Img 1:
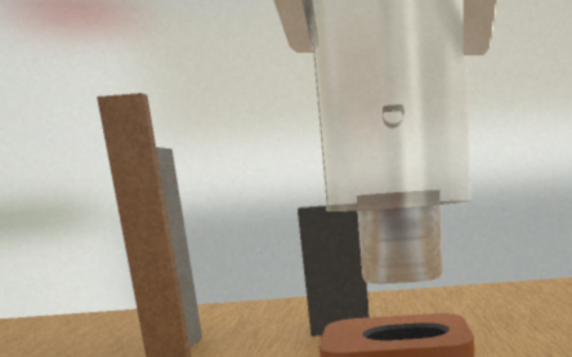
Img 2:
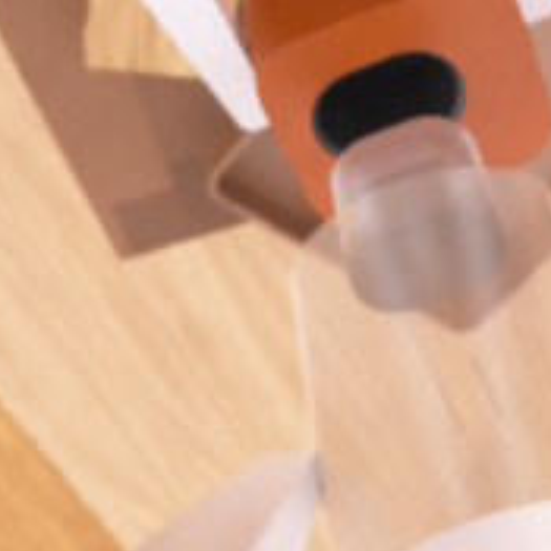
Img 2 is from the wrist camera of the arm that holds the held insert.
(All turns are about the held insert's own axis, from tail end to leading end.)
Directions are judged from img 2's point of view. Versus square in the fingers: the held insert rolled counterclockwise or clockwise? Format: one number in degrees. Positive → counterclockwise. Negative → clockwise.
14.2
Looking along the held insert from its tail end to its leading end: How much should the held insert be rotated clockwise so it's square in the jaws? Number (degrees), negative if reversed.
14.2
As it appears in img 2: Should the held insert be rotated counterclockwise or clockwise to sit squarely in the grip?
clockwise
